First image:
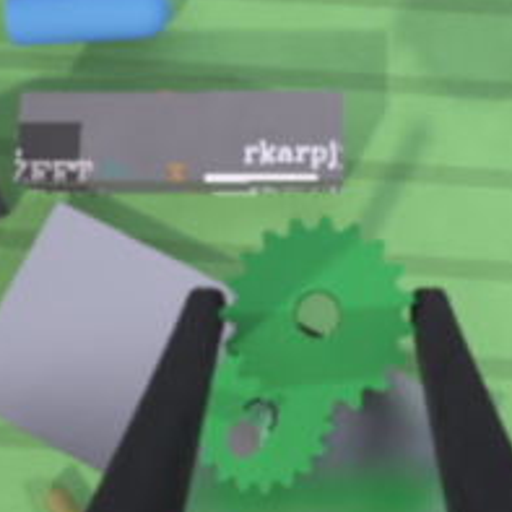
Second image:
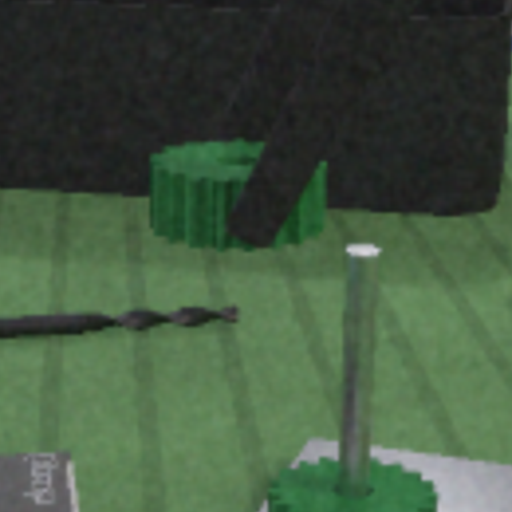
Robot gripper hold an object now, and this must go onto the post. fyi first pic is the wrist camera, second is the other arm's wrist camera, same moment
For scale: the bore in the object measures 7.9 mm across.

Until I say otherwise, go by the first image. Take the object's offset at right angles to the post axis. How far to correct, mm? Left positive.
13.3 mm
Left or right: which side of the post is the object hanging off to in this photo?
right
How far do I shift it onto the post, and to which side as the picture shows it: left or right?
13.3 mm to the left
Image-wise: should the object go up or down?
Down
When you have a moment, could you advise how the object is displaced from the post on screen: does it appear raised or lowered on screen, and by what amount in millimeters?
Raised, 21.5 mm
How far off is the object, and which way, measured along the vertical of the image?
21.5 mm toward the top
